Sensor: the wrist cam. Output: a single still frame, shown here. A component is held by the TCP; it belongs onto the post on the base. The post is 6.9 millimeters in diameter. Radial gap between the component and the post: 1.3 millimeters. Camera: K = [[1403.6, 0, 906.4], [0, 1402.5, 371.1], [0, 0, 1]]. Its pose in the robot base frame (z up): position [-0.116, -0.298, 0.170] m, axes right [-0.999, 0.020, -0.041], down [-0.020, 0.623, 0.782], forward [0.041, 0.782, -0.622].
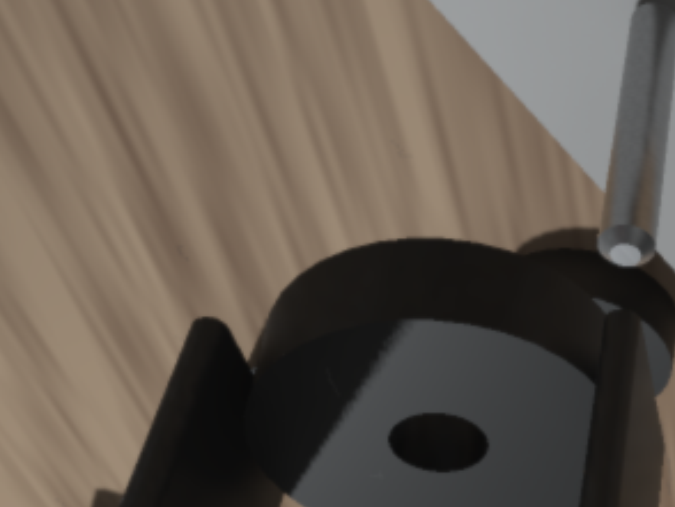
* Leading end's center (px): [449, 359]
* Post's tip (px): [625, 255]
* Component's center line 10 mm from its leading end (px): [439, 435]
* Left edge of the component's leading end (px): [265, 339]
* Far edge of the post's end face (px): [623, 265]
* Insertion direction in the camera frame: [-0.04, -0.76, 0.65]
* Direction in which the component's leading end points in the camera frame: [-0.12, -0.75, 0.65]
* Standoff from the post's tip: 23.1 mm
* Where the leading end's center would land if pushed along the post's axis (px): [484, 207]
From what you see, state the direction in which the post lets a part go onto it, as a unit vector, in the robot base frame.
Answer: [0.08, 0.04, -1.00]
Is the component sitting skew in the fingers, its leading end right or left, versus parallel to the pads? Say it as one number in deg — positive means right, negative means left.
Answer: -4
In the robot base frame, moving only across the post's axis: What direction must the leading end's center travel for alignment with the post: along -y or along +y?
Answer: +y
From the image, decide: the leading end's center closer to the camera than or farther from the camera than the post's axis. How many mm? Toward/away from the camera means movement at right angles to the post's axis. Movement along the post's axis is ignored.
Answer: 3.3 mm closer
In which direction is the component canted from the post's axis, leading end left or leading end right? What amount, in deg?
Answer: 4 degrees left
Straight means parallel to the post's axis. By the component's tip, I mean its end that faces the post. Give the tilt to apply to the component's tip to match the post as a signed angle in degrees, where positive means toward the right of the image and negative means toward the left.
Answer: +4°
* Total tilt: 4 degrees
